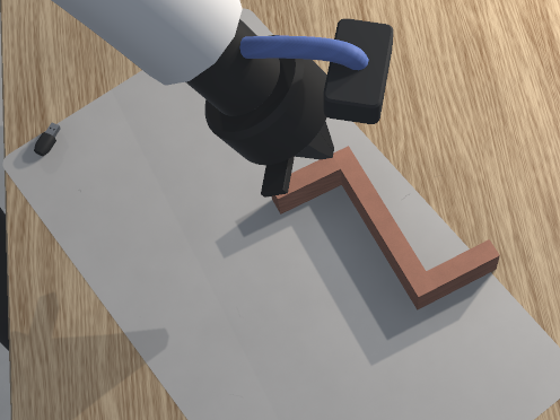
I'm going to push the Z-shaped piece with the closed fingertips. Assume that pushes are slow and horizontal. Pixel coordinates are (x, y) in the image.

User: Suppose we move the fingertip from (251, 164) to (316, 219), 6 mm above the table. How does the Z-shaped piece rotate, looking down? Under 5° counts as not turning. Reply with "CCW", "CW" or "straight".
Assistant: CCW
